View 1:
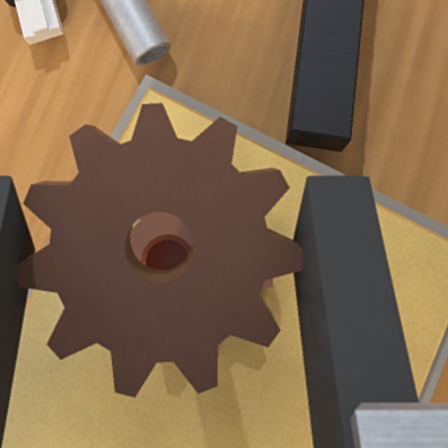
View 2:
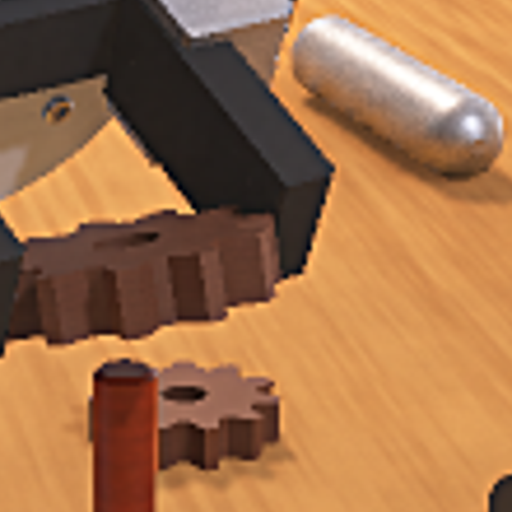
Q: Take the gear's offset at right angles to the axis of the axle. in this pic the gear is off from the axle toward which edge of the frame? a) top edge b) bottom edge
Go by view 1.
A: a
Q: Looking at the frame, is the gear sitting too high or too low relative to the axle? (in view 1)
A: Too high
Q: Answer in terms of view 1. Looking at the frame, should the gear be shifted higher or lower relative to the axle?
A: Lower
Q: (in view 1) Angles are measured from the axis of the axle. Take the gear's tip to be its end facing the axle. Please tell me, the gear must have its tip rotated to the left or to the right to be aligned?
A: To the right.
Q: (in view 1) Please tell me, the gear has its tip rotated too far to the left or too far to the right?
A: Too far to the left.
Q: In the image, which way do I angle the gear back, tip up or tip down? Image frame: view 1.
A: Tip down
